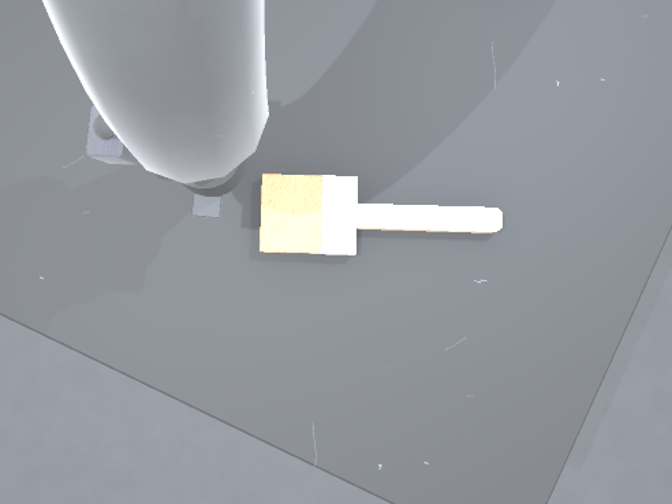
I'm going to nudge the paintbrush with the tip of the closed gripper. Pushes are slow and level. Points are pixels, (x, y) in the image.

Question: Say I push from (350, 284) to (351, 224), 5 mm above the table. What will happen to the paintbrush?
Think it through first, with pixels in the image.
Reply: In the image, it goes mostly up.
The center of mass is at (351, 216).
The push's line passes through the center of mass.
Pushing up, through the center of mass, slides it with almost no turn.
Answer: It slides along with almost no turn.
